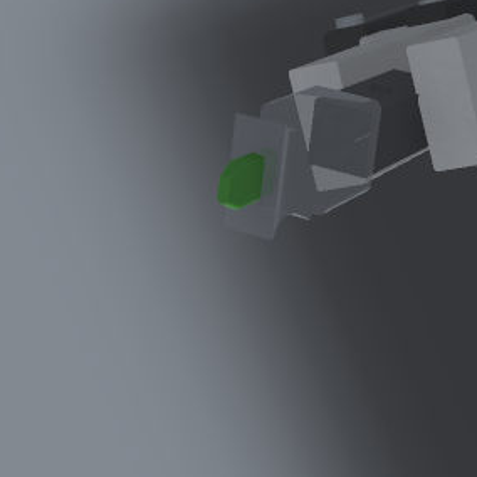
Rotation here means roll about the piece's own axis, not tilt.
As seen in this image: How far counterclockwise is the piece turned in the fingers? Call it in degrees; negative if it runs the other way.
-22.8
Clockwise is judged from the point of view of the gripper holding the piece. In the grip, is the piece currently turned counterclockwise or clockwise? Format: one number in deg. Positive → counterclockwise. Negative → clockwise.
22.8
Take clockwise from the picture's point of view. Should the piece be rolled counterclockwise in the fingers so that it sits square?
Yes
